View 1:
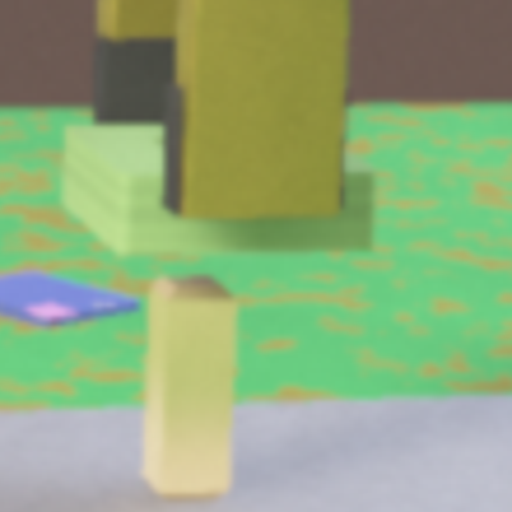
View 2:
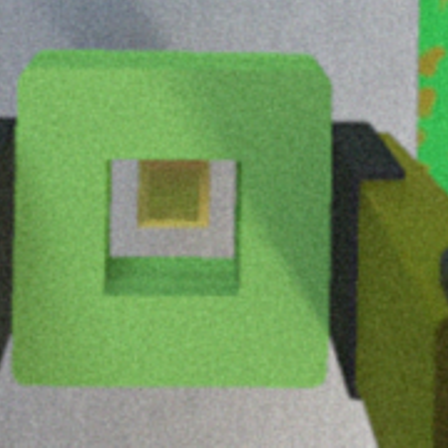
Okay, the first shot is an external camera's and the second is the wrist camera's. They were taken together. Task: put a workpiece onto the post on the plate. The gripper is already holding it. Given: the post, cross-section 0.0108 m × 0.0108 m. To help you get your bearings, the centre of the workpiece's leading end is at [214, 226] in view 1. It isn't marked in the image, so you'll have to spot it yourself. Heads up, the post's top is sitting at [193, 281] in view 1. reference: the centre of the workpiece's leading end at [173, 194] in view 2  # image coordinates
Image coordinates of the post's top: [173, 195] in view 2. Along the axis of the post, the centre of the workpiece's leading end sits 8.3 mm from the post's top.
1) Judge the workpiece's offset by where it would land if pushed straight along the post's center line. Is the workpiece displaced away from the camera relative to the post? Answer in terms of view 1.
Yes

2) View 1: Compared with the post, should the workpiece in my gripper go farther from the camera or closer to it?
It should go closer to the camera.

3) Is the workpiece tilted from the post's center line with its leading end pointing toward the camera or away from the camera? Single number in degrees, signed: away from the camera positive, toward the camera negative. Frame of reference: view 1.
0.0

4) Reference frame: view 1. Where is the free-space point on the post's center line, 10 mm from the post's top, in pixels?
[196, 216]

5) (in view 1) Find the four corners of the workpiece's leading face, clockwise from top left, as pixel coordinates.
[59, 202], [302, 199], [377, 251], [117, 256]

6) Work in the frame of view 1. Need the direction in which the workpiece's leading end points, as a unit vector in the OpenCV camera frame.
[-0.04, 1.00, 0.02]

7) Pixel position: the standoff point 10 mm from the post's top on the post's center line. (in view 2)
[173, 220]

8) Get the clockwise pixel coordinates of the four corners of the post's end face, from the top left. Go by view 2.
[148, 169], [199, 169], [198, 220], [147, 220]

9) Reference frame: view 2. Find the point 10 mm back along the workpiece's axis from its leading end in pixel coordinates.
[172, 221]

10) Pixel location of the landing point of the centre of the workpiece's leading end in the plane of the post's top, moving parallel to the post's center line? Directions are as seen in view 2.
[173, 174]

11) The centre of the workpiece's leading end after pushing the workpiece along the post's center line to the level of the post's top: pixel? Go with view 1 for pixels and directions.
[212, 280]

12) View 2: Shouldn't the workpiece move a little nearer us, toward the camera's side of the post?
No

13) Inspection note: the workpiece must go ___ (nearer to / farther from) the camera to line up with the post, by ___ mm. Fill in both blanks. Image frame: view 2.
Farther from, 3 mm

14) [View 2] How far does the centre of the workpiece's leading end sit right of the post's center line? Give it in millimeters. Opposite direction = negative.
0
